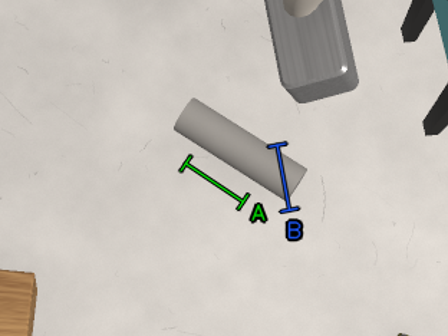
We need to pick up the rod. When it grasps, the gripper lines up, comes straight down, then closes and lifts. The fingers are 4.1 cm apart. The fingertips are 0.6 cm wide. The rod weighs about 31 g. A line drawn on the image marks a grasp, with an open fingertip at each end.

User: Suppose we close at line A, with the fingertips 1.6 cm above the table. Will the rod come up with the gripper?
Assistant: No
